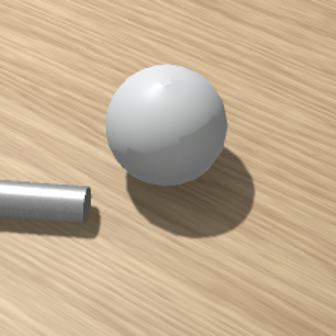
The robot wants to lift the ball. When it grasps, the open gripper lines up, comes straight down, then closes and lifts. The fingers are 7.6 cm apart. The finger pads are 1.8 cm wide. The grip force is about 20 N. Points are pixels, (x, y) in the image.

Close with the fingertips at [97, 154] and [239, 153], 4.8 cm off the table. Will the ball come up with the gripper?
No.
